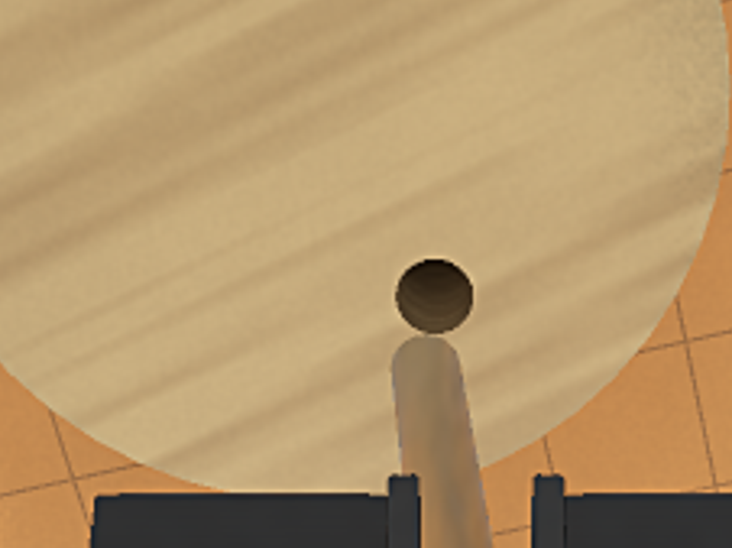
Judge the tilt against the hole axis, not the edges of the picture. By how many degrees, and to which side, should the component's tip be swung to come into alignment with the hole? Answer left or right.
4 degrees, right

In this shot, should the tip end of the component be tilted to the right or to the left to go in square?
It should be tilted to the right.

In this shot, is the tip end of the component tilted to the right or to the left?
It's tilted to the left.

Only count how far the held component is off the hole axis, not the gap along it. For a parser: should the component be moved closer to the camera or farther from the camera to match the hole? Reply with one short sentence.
It should be moved farther from the camera.

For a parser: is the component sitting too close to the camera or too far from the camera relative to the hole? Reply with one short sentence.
It is too close to the camera.

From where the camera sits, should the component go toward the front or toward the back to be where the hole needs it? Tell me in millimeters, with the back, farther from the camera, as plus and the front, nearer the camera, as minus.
+8.0 mm
